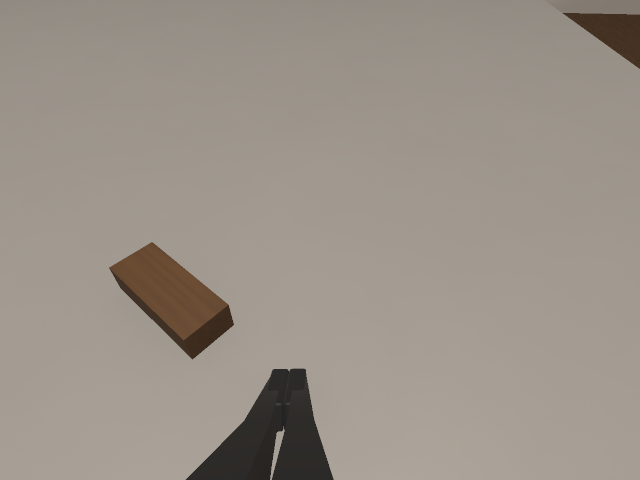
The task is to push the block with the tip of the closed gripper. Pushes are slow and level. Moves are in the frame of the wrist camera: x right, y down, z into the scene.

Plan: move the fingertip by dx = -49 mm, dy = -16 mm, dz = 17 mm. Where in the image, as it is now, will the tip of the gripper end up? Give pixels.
(175, 326)

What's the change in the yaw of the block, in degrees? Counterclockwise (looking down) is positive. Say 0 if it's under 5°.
-17
